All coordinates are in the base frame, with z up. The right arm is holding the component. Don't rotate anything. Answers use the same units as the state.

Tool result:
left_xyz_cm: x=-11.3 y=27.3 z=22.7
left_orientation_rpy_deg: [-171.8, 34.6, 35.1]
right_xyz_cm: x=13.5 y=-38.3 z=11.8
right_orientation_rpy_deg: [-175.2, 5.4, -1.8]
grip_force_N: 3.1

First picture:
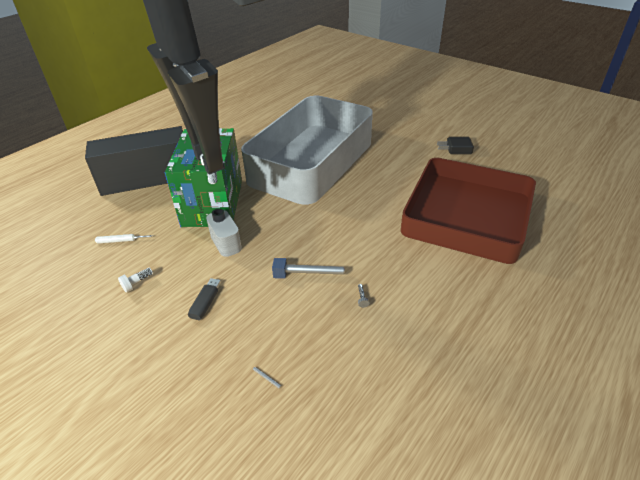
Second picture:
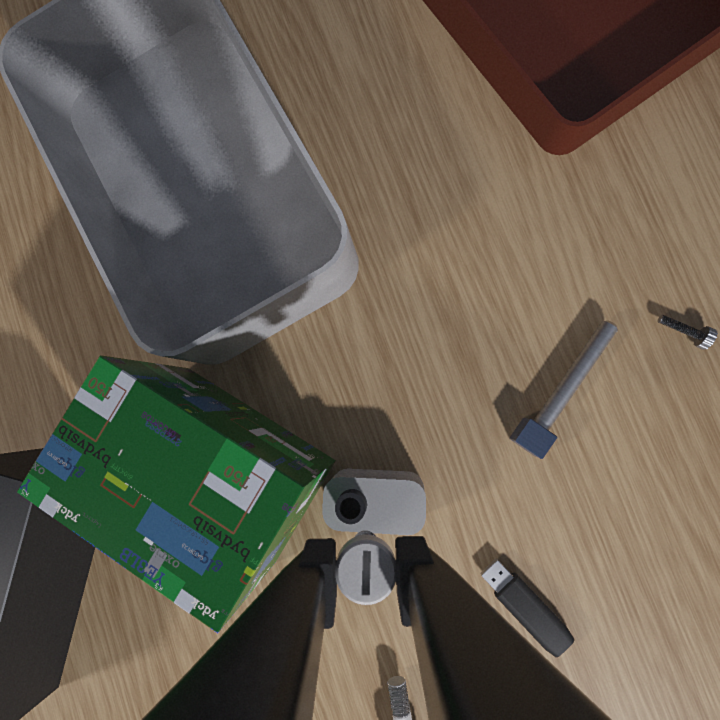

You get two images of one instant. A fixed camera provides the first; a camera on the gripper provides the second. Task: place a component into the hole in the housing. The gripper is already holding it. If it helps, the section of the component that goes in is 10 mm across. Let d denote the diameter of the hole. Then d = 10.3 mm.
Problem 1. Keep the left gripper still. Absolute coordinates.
x=-11.3 y=27.3 z=22.7
